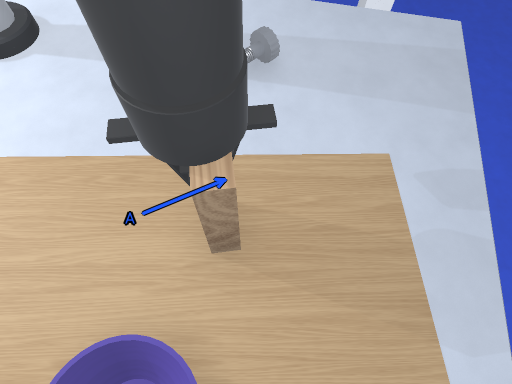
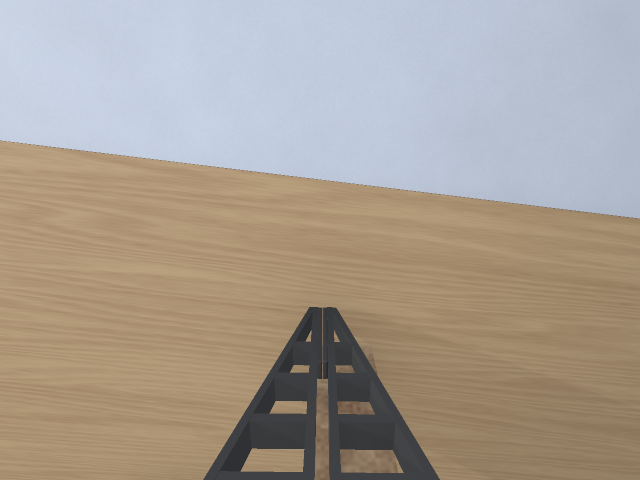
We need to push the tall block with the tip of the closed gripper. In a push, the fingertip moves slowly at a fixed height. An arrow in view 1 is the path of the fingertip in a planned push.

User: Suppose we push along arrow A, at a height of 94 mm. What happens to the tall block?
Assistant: It starts to tip over.
